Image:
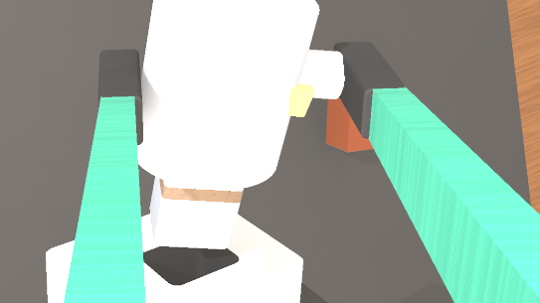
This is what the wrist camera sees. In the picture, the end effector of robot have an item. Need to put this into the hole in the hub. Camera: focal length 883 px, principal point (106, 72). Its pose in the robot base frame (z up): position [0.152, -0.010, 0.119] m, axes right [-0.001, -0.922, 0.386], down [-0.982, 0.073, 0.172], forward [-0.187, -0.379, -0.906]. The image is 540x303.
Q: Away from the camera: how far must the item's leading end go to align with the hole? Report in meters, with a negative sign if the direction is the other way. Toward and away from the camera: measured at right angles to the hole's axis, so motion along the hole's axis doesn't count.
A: 0.000
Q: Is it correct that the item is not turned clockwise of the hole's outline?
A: No
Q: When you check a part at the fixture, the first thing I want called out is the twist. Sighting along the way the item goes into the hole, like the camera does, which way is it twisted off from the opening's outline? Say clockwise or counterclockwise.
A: clockwise
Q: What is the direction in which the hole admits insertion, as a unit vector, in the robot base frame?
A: [-0.98, -0.09, -0.18]
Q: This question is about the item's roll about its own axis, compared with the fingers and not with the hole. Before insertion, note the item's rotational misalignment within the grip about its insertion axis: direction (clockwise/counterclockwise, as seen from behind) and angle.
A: Counterclockwise, 2.1°
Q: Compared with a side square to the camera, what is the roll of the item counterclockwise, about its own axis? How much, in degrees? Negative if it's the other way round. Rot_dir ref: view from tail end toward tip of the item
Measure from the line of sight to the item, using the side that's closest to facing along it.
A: 14.7
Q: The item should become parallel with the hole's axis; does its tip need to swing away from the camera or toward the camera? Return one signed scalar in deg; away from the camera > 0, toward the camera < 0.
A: -10.7
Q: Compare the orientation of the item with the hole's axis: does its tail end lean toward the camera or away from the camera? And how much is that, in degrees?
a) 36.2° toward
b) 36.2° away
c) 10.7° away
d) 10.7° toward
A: d
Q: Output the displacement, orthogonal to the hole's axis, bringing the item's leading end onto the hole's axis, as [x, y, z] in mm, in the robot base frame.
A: [0.0, -0.3, 0.4]
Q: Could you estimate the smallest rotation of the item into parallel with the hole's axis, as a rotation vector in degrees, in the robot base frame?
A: [-1, 13, 2]
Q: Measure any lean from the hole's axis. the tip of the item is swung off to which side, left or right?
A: left
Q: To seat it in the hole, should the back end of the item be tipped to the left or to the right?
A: left
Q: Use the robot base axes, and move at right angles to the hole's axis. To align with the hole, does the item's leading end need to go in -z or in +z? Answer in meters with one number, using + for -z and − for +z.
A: 0.000
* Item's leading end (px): (188, 228)
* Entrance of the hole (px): (189, 257)
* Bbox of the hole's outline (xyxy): [135, 230, 243, 288]
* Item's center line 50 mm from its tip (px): (223, 63)
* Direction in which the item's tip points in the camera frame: [-0.10, 0.83, 0.55]
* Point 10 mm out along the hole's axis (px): (190, 223)
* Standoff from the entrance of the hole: 0.008 m
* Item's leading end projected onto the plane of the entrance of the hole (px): (187, 257)
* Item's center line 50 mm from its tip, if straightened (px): (193, 42)
